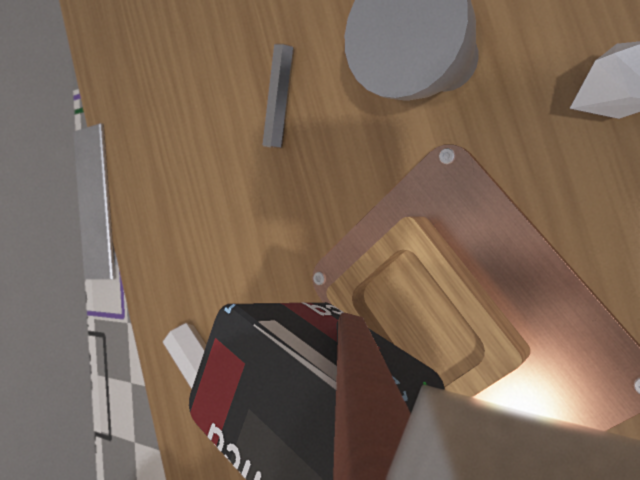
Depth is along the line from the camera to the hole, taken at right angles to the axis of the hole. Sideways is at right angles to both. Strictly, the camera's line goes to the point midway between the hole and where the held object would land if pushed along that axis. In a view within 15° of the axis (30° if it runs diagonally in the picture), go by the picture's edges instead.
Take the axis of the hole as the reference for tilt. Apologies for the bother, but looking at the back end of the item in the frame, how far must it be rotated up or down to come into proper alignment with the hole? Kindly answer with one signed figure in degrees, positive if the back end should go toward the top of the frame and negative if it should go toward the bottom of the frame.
-10°
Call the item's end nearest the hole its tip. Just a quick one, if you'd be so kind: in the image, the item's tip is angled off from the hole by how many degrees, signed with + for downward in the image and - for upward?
+10°
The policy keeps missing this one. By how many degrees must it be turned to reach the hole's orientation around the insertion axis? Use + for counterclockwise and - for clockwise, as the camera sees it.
-29°
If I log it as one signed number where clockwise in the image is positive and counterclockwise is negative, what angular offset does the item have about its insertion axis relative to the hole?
-29°
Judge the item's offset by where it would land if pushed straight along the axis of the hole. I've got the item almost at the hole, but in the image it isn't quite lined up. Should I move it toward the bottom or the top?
top
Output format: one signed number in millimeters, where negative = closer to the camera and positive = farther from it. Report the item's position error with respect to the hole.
-1
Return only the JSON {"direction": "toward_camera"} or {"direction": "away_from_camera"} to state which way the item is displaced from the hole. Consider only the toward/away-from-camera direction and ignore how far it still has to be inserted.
{"direction": "toward_camera"}
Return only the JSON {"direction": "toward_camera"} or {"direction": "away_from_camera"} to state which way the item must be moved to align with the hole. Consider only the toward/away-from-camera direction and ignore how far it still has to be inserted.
{"direction": "away_from_camera"}
